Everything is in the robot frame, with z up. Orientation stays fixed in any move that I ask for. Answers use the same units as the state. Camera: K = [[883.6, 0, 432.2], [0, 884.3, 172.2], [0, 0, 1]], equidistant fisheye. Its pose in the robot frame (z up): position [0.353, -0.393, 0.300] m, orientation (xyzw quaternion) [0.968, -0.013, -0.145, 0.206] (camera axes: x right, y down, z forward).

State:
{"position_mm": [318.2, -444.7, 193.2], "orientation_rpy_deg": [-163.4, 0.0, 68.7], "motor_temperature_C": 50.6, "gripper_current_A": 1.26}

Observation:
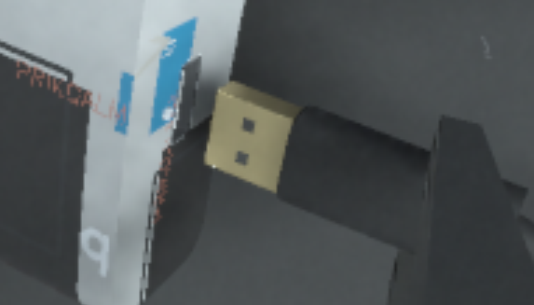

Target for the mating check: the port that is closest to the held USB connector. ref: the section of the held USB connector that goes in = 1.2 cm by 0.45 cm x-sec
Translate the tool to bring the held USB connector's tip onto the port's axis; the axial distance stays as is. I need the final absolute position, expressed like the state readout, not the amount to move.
[318.7, -443.3, 193.5]
